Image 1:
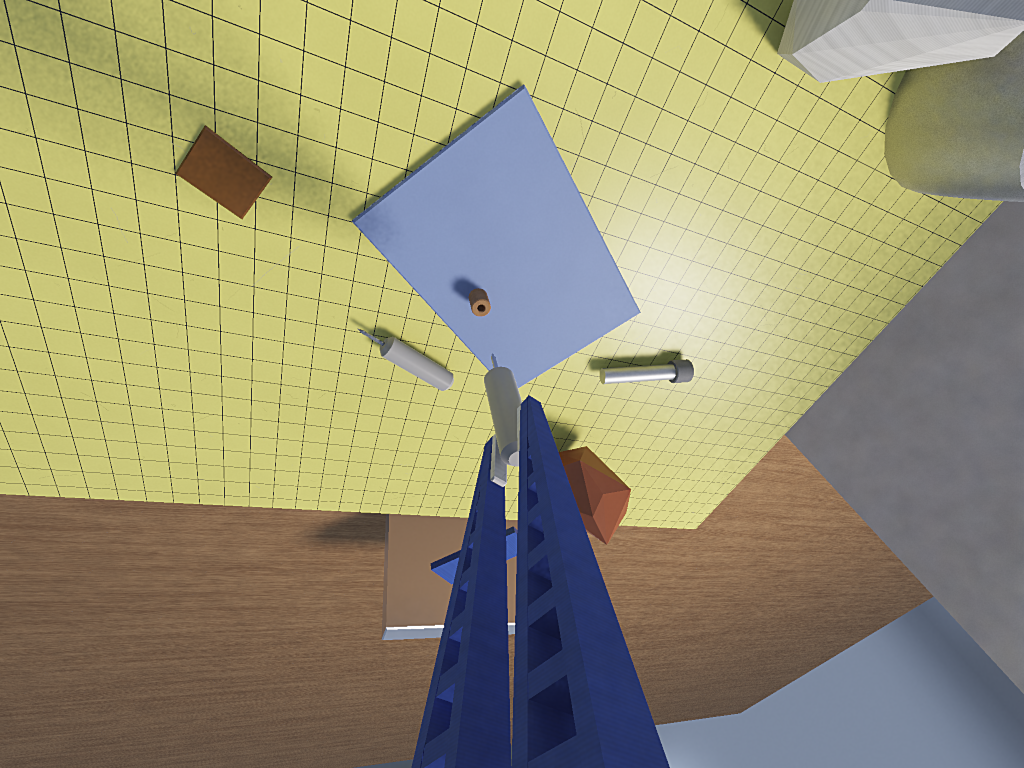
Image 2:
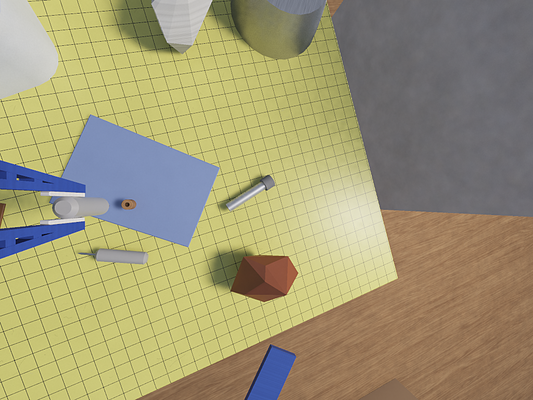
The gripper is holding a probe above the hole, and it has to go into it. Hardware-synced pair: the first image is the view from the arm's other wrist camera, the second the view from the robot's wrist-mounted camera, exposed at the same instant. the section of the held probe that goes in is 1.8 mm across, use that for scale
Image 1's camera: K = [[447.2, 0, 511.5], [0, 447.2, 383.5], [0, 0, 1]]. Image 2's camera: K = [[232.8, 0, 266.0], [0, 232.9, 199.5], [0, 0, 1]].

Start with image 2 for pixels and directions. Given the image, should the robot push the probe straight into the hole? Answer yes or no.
Yes. It's lined up and straight, so slide it straight in.
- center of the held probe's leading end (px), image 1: (492, 353)
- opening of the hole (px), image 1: (481, 308)
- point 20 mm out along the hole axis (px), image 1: (488, 333)
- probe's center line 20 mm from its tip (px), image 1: (501, 387)
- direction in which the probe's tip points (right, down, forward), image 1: [-0.18, -0.62, 0.76]
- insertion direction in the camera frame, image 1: [-0.19, -0.62, 0.76]
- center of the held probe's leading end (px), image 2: (109, 205)
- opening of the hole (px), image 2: (126, 204)
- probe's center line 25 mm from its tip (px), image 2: (91, 206)
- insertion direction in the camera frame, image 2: [-0.25, 0.01, 0.97]
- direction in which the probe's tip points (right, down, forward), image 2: [-0.25, 0.01, 0.97]
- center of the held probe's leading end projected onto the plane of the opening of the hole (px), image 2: (126, 204)
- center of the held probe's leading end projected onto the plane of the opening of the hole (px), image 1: (480, 308)
